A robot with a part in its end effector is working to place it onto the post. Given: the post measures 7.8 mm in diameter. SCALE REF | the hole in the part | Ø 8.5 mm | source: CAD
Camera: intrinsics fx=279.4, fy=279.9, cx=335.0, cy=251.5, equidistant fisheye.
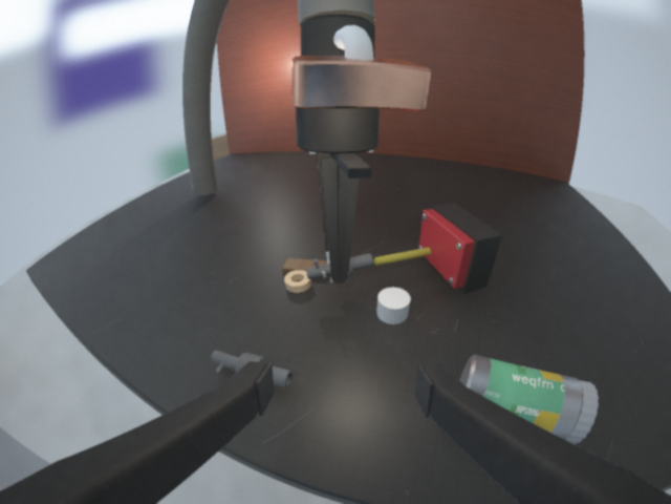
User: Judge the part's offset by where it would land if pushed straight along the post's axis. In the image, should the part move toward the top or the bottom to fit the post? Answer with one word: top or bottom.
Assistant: bottom
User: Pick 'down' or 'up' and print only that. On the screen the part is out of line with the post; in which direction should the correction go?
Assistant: down
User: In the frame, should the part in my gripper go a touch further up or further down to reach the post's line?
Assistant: down
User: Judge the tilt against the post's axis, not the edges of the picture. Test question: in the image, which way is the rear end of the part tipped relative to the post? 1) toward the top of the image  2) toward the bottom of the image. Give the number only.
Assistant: 2
